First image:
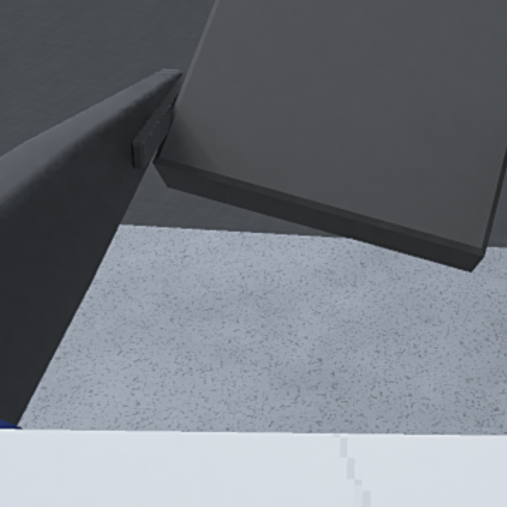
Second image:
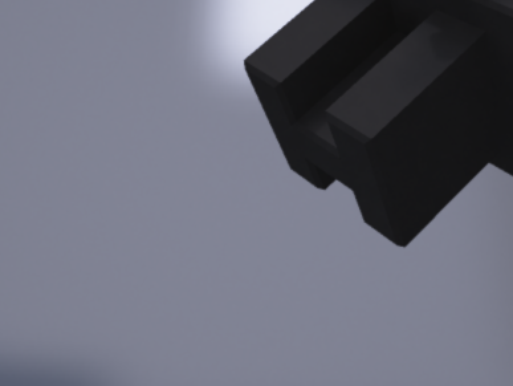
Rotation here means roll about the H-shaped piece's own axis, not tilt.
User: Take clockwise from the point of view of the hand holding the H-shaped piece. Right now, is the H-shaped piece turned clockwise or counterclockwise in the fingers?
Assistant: clockwise
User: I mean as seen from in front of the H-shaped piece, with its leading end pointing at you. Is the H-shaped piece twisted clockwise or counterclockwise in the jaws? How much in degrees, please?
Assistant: 14° counterclockwise
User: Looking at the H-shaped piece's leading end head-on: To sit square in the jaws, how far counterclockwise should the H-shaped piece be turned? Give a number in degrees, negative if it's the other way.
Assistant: -14
